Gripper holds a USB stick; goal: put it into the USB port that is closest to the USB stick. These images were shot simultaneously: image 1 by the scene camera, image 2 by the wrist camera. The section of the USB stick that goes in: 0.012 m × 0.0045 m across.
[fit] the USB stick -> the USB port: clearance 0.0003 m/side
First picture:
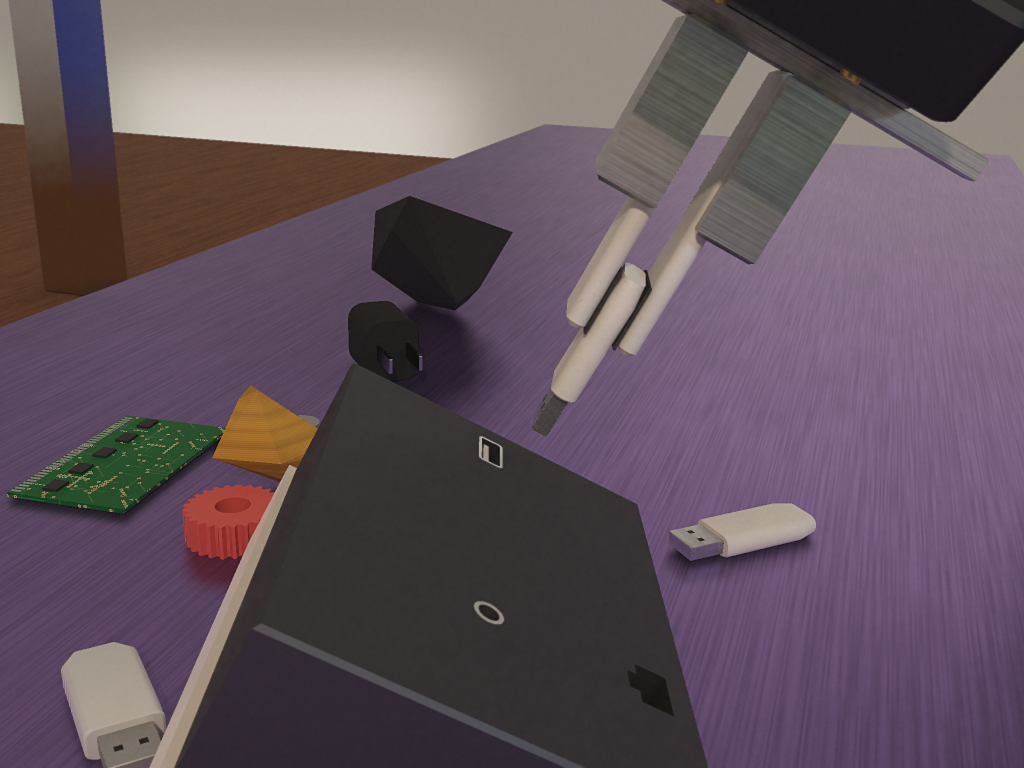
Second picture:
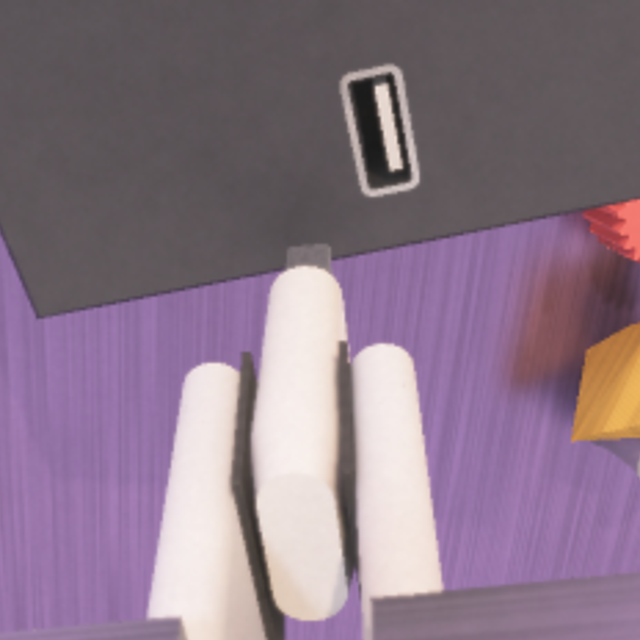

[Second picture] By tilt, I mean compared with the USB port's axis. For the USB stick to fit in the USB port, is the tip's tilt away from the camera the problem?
Yes

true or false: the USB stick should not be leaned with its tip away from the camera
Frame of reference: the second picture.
true

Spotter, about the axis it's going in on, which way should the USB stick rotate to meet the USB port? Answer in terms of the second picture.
Counterclockwise

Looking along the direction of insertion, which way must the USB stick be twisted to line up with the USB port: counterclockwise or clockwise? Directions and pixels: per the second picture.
counterclockwise

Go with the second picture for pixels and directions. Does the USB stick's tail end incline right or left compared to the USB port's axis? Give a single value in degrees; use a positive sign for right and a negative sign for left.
-1

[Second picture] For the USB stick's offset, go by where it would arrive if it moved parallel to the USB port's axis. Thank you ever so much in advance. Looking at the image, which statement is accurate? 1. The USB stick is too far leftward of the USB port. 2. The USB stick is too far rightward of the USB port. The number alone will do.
1

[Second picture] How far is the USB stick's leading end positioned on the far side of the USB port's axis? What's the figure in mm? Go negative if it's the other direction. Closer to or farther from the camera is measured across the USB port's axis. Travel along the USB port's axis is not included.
14.8
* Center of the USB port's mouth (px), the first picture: [490, 452]
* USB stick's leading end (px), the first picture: [540, 423]
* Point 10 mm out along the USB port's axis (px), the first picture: [510, 419]
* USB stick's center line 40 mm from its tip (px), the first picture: [620, 296]
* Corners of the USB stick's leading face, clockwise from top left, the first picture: [535, 409], [550, 417], [546, 437], [531, 429]
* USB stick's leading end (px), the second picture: [315, 295]
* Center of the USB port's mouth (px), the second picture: [380, 132]
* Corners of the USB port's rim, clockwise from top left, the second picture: [346, 81], [393, 71], [413, 181], [368, 190]
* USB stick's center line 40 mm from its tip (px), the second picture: [305, 499]
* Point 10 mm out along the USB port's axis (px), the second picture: [385, 171]
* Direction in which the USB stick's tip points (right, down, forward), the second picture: [0.02, -0.53, 0.85]
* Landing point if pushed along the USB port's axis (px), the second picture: [314, 260]
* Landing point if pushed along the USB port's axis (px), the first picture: [525, 448]
